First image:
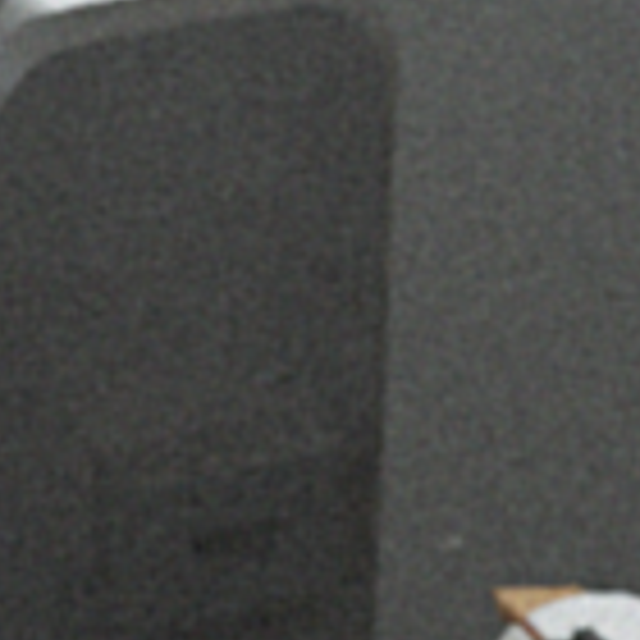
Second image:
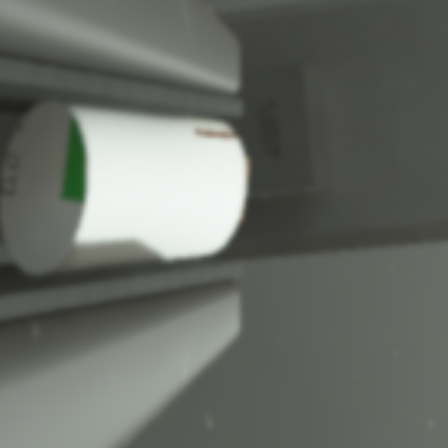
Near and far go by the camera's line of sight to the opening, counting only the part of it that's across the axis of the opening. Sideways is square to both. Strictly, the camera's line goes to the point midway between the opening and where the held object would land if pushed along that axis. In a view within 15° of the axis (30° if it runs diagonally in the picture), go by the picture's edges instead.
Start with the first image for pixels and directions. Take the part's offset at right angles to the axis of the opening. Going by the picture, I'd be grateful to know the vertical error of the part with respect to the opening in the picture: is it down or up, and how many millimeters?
Up, 10.0 mm
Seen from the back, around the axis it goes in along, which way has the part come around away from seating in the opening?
Clockwise
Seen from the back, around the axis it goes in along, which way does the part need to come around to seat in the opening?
Counterclockwise
